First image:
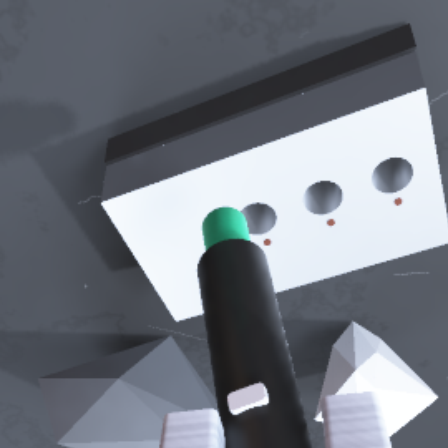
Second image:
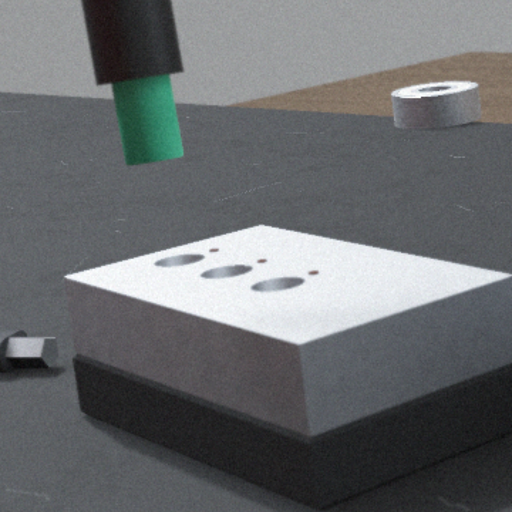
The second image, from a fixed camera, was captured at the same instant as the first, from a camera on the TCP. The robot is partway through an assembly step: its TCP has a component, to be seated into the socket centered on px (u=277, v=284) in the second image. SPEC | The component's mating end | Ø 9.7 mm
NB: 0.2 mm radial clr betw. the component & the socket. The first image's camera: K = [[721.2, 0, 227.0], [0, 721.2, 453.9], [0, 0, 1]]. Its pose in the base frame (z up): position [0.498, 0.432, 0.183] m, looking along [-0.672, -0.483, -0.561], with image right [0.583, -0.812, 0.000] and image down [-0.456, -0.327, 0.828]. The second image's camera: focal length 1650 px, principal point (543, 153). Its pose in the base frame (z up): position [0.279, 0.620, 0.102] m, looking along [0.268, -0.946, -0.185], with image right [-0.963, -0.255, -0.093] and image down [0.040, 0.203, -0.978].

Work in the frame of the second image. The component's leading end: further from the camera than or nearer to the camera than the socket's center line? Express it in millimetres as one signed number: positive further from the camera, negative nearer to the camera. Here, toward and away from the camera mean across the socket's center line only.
-11

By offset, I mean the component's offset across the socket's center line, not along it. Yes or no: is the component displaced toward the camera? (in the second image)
Yes
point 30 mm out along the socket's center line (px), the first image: (260, 301)
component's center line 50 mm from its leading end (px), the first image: (259, 404)

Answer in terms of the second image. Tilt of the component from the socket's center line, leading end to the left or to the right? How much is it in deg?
right, 2.4 degrees

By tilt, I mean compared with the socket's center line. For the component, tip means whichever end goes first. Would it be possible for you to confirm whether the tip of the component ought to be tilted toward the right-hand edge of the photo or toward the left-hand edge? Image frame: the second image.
It ought to be tilted toward the left-hand edge.
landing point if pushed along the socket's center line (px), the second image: (176, 314)
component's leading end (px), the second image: (155, 160)
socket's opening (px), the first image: (257, 219)

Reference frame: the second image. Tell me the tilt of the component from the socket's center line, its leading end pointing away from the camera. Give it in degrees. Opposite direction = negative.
-6.9

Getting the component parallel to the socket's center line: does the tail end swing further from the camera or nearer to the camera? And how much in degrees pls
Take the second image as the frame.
nearer, 6.9 degrees
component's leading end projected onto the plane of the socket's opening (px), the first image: (224, 150)
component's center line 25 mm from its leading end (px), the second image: (128, 13)
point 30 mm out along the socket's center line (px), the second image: (257, 120)
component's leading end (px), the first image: (223, 225)

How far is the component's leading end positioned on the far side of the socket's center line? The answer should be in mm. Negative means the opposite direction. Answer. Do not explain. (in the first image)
-20

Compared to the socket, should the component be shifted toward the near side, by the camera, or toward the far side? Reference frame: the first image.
Toward the far side, 20 mm.

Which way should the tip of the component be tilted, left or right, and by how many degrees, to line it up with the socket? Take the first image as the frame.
Right, 7.2 degrees
